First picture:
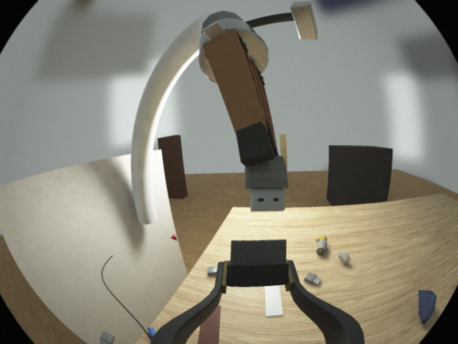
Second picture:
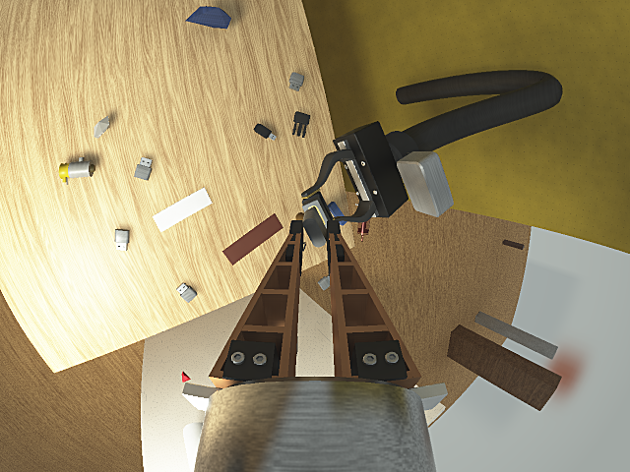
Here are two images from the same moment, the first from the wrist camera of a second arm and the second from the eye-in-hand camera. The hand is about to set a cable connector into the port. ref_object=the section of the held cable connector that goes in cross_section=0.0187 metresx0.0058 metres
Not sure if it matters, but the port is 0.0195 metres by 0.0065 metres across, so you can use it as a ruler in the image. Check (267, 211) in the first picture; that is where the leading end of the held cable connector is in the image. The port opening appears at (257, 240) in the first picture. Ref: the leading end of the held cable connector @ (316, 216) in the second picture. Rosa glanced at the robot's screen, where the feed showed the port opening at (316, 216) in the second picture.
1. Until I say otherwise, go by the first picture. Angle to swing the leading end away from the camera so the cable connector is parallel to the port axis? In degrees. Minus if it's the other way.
0
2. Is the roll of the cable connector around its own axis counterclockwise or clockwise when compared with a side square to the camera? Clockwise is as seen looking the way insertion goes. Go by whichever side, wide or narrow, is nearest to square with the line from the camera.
Counterclockwise
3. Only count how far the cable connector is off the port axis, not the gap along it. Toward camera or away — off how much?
2.7 mm toward the camera.
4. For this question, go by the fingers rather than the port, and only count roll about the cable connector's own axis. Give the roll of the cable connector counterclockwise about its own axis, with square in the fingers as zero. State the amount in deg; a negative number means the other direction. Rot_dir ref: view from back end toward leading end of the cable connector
26
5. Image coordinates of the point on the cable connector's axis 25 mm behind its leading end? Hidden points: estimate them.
(265, 168)
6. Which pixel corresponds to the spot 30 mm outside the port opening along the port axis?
(257, 187)
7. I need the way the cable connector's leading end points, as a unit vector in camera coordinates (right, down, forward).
[-0.03, 0.93, -0.38]
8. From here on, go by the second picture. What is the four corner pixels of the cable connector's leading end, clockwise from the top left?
(308, 208), (314, 205), (324, 225), (318, 227)
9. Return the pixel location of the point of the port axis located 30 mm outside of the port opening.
(314, 231)
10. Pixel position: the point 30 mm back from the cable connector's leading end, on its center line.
(314, 232)
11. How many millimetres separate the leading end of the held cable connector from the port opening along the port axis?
15.7 mm
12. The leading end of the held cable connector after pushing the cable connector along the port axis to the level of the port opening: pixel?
(317, 210)
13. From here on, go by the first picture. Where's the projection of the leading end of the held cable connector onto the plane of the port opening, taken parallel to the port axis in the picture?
(268, 240)
